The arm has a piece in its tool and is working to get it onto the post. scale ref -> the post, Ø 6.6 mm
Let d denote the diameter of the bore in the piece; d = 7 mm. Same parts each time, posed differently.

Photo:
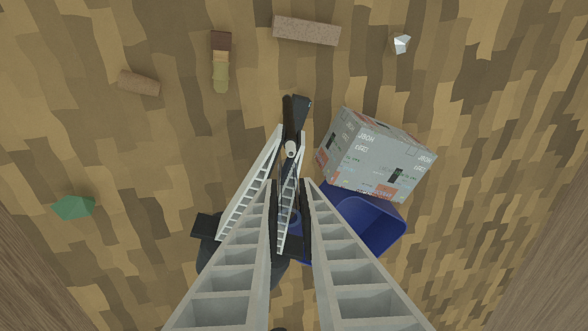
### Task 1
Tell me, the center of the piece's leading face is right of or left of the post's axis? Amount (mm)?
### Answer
2.6 mm left
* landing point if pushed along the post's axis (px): (286, 158)

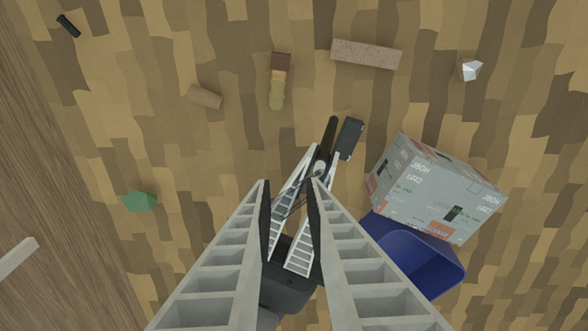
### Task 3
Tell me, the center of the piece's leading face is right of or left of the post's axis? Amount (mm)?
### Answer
3.4 mm right
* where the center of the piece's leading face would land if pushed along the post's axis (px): (323, 174)

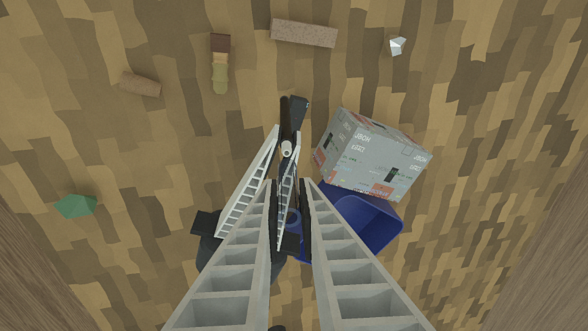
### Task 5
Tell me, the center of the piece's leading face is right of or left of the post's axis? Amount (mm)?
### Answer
0.0 mm
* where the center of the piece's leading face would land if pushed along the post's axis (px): (286, 153)

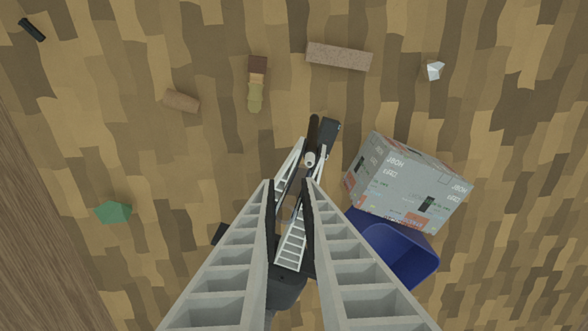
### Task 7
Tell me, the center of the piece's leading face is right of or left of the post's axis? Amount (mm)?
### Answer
3.6 mm left
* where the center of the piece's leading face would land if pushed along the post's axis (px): (303, 165)

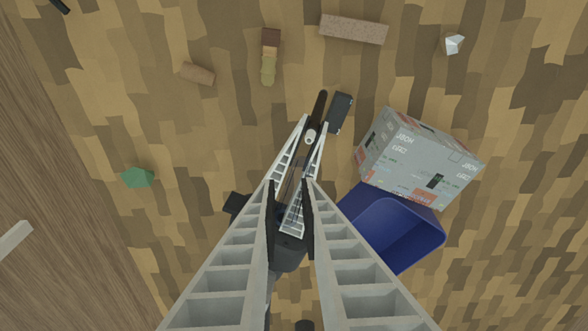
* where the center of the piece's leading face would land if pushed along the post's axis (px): (308, 144)

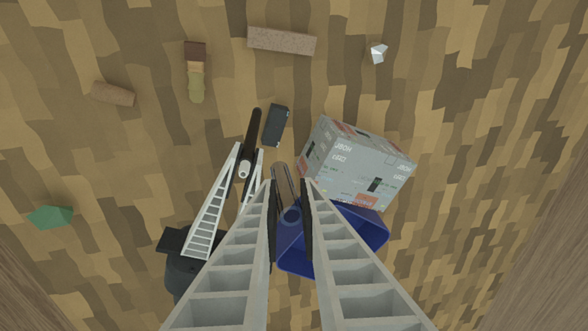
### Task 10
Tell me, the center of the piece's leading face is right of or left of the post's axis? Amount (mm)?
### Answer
20.5 mm right
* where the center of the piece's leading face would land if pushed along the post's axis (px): (279, 165)

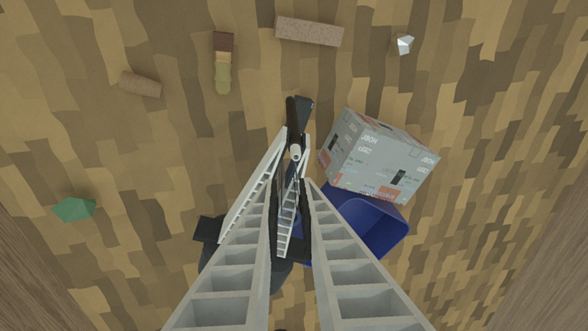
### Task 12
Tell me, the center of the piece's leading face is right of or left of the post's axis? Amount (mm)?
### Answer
5.5 mm left
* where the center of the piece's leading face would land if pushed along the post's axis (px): (287, 161)

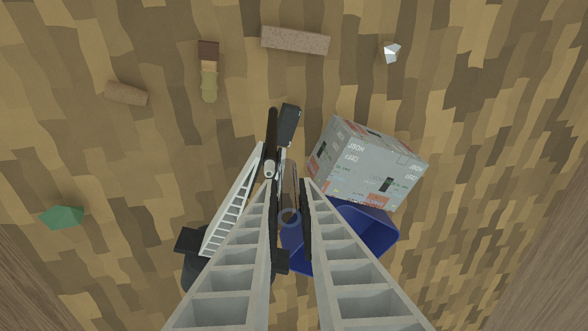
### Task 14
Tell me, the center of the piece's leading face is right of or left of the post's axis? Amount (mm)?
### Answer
10.6 mm right
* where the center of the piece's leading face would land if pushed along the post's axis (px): (287, 164)
